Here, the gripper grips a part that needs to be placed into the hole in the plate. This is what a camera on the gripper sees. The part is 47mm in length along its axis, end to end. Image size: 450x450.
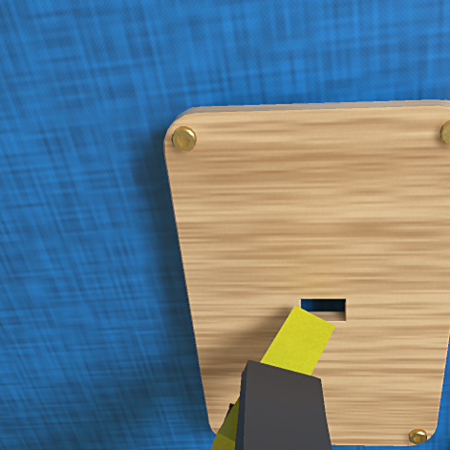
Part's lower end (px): [310, 324]
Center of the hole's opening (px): [322, 310]
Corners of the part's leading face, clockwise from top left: [295, 305], [335, 325], [326, 343], [286, 323]
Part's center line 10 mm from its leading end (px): [298, 347]
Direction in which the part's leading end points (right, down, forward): [0.35, -0.57, 0.74]
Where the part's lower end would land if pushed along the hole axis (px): [311, 315]
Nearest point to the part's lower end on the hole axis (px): [322, 319]
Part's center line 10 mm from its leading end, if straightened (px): [309, 348]

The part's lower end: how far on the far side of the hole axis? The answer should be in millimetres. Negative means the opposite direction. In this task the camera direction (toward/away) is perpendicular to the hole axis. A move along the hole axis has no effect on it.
1.7

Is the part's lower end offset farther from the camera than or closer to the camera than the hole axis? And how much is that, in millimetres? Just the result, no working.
1.7 mm farther

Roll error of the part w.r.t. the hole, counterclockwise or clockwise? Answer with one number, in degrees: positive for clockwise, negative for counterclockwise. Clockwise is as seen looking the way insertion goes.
21

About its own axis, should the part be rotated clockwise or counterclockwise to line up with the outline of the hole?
Counterclockwise

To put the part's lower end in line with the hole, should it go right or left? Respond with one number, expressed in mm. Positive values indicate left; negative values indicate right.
-3.0
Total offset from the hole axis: 3.5 mm
